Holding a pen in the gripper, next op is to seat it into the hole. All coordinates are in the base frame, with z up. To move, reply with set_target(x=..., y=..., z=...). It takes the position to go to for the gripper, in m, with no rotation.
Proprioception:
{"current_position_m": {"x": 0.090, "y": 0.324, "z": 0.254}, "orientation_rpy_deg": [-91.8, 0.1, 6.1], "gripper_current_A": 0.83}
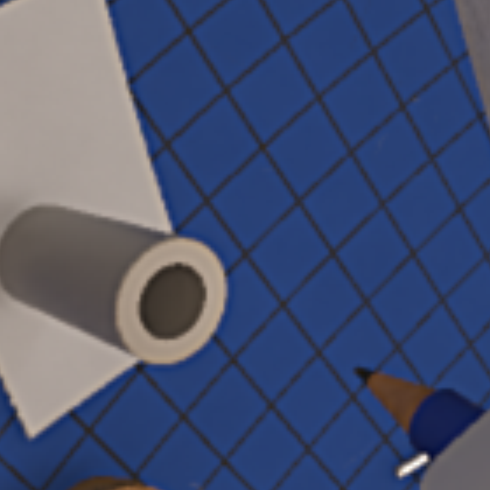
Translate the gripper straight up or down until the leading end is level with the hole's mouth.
set_target(x=0.090, y=0.324, z=0.187)
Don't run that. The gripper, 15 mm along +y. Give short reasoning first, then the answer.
Now at {"x": 0.090, "y": 0.324, "z": 0.254}
Move by {"x": 0.000, "y": 0.015, "z": 0.000}
x: 0.090 + 0.000 = 0.090
y: 0.324 + 0.015 = 0.339
z: 0.254 + 0.000 = 0.254
Final answer: set_target(x=0.090, y=0.339, z=0.254)
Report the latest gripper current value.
0.83 A
